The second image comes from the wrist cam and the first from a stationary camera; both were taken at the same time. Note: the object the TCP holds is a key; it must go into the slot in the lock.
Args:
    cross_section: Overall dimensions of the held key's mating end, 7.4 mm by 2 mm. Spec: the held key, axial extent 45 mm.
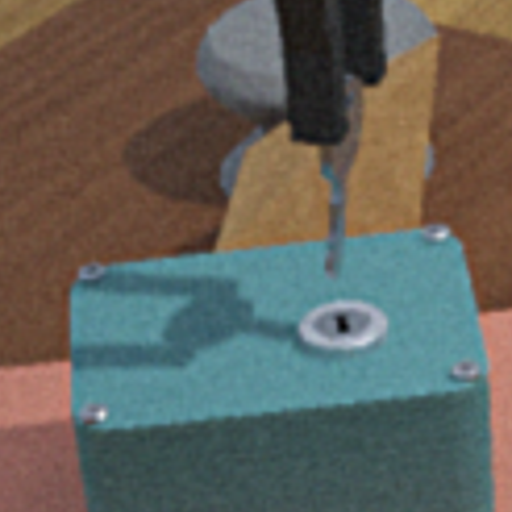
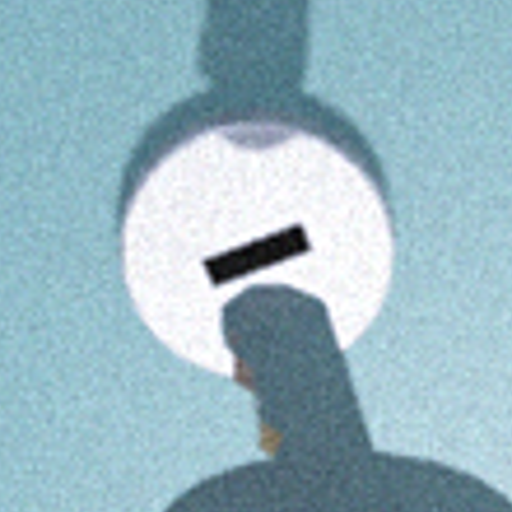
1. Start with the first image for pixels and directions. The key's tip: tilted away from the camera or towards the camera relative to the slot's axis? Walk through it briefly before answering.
Tip at [333, 277]
30 mm back along its center line: [340, 148]
If it were straight, that would be at [322, 155]
The difference has a component of 7.5 px away from the camera
At about 2.14 px/mm, that's 7.5 / 2.14 = 3.5 mm
Its rear end leans asin(3.5 / 30) = 7° that way, so its tip points towards the camera
So: Towards
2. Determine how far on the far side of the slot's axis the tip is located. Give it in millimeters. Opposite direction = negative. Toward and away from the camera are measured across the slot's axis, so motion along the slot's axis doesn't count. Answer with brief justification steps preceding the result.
The first image: tip at [333, 277], slot at [342, 323]
The second image: tip at [265, 294], slot at [257, 255]
Let g be the gap along the axis, d the offset away from the first image's camera, and s the offset to the right in the first image
s ≈ -1.2 mm
In the first image it looks 10.2 mm out along the axis: 0.86 g + 0.51 d = 10.2
In the second image it looks 0.8 mm across the axis (right is positive): 0.91 d + 0.42 s = 0.8
Solving: g = 11.0 mm, d = 1.4 mm
So: 1.4
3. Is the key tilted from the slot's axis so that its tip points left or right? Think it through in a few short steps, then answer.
Tip at [333, 277]
30 mm back along its center line: [340, 148]
If it were straight, that would be at [322, 155]
The difference has a component of 18.5 px right
At about 4.64 px/mm, that's 18.5 / 4.64 = 4.0 mm
Its rear end leans asin(4.0 / 30) = 8° that way, so its tip points left
So: Left
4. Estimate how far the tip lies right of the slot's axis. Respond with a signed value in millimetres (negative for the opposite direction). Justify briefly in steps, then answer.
Tip at [333, 277], slot at [342, 323]
Gap along the axis ≈ 11.0 mm
Pushed straight in, it lands at [336, 320]
Its miss has a component of 5.3 px left
Scale that way ≈ 4.46 px/mm
Offset = 5.3 / 4.46 = 1.2 mm
So: -1.2
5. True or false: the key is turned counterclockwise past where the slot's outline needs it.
False
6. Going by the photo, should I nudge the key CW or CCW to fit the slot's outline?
Nudge it 22° CCW.
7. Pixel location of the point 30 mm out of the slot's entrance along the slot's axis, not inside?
[332, 204]
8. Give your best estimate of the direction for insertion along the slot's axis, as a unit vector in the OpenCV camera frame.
[0.11, 0.78, 0.62]
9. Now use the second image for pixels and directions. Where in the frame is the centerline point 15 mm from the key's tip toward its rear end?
[296, 404]
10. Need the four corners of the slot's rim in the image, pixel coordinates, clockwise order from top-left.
[198, 258], [302, 219], [316, 251], [212, 290]
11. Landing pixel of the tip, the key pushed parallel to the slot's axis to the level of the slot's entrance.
[269, 234]
